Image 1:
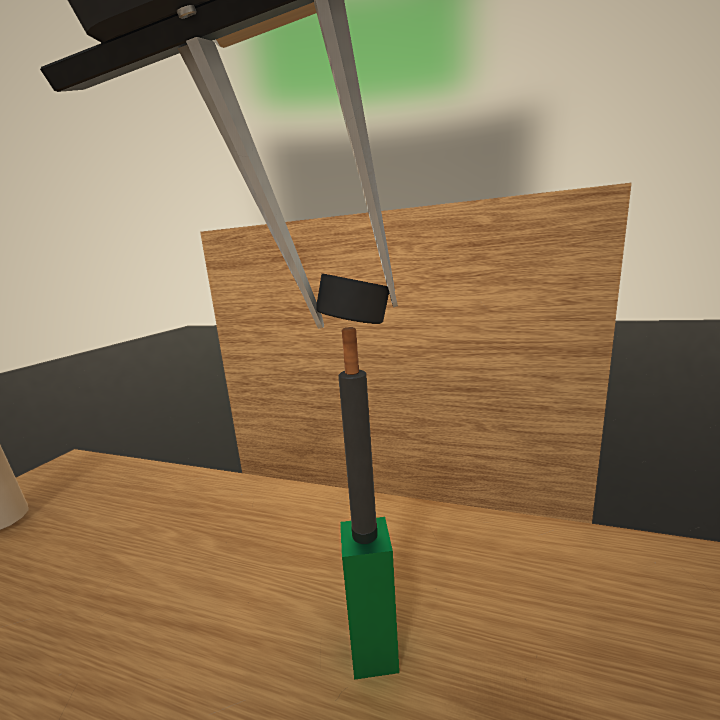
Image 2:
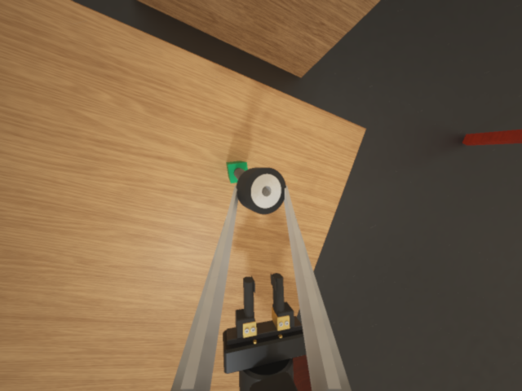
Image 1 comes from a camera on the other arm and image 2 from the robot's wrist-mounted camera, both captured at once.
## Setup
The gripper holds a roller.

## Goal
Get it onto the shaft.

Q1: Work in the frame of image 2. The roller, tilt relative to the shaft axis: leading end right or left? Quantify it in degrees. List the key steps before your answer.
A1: Leading end at (255, 188)
10 mm back along its center line: (261, 190)
If it were straight, that would be at (258, 191)
The difference has a component of 3.5 px right
At about 1.38 px/mm, that's 3.5 / 1.38 = 2.5 mm
Its rear end leans asin(2.5 / 10) = 14° that way, so its leading end points left
So: 14° left

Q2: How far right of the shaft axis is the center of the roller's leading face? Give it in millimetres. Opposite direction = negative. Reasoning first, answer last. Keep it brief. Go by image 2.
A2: Leading end at (255, 188), shaft at (253, 186)
Gap along the axis ≈ 5.6 mm
Pushed straight on, it lands at (254, 187)
Its miss has a component of 0.9 px right
Scale that way ≈ 1.25 px/mm
Offset = 0.9 / 1.25 = 0.7 mm
So: 0.7

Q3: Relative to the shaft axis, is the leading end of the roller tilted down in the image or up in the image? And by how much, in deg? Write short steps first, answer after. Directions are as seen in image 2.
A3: Leading end at (255, 188)
10 mm back along its center line: (261, 190)
If it were straight, that would be at (258, 191)
The difference has a component of 0.9 px up in the image
At about 1.38 px/mm, that's 0.9 / 1.38 = 0.7 mm
Its rear end leans asin(0.7 / 10) = 4° that way, so its leading end points down in the image
So: 4° down

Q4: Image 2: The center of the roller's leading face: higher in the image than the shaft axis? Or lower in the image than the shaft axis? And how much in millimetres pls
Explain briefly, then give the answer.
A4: Leading end at (255, 188), shaft at (253, 186)
Gap along the axis ≈ 5.6 mm
Pushed straight on, it lands at (254, 187)
Its miss has a component of 1.3 px down in the image
Scale that way ≈ 1.25 px/mm
Offset = 1.3 / 1.25 = 1.0 mm
So: 1.0 mm lower
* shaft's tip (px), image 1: (348, 328)
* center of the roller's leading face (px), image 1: (349, 316)
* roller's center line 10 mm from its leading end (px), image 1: (353, 295)
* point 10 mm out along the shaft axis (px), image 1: (347, 307)
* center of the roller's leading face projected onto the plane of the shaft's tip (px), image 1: (350, 328)

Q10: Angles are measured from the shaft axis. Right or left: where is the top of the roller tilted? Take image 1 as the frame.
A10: right

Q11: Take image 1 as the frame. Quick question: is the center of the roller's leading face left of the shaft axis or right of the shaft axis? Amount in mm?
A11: 0.7 mm right
